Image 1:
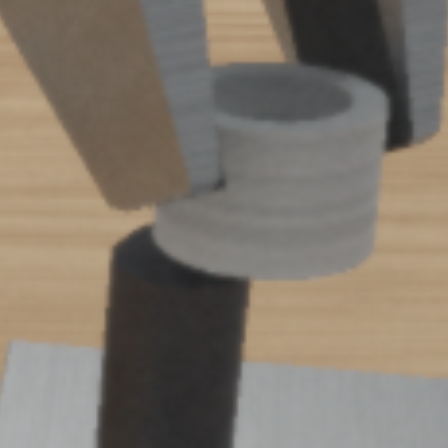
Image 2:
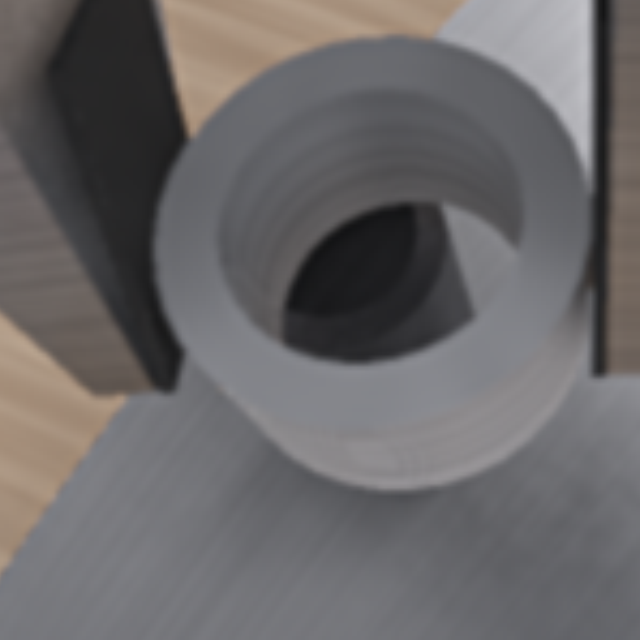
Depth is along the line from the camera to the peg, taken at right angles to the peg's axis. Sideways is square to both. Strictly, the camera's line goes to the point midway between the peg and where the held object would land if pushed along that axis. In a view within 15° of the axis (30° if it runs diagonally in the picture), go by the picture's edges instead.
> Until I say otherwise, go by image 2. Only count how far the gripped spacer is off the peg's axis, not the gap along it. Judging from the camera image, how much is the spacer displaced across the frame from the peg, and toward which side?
1.8 mm toward the right
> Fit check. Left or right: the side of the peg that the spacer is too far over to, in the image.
Right
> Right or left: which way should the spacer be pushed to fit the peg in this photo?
It should be pushed to the left.
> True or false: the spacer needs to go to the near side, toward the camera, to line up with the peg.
False
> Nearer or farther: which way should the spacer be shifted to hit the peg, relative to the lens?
Farther
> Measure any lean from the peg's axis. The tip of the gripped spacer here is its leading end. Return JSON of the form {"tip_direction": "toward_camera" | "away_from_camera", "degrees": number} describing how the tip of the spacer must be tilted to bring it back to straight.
{"tip_direction": "away_from_camera", "degrees": 2}
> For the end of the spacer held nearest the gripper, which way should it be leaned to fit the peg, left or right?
left
